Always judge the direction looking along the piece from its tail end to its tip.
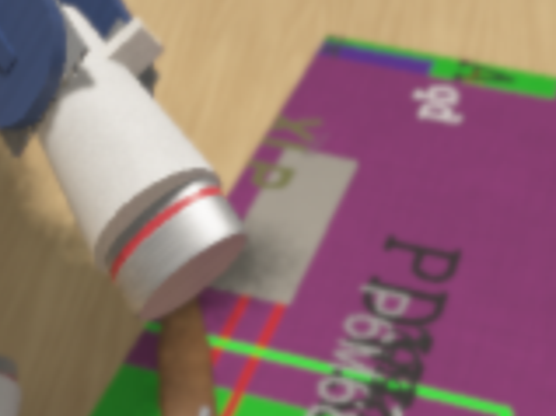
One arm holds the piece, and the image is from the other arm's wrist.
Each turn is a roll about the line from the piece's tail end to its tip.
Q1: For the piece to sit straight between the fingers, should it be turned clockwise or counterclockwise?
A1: Clockwise
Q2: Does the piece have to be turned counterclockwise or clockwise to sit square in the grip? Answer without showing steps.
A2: Clockwise
